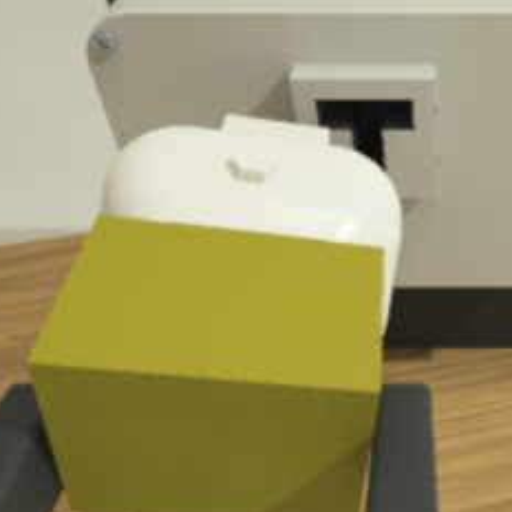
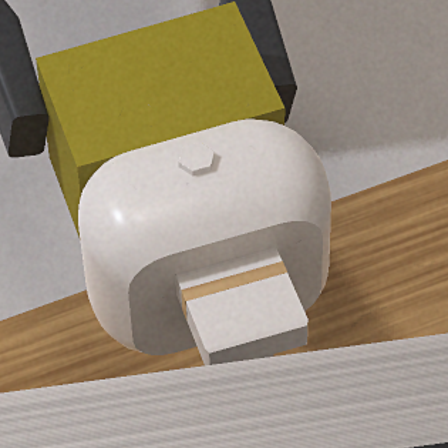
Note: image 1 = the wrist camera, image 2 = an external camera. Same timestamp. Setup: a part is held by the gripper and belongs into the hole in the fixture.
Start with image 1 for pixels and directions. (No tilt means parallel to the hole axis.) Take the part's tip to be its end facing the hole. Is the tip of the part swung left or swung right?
It's swung left.
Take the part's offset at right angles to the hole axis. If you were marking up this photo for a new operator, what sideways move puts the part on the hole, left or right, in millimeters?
Right, 17 mm
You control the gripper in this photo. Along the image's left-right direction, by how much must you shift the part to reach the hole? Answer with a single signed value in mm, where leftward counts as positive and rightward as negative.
-17 mm
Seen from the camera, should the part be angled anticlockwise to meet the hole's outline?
Yes
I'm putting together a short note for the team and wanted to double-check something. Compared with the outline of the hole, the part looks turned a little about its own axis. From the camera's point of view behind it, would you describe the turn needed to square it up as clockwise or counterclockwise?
Counterclockwise
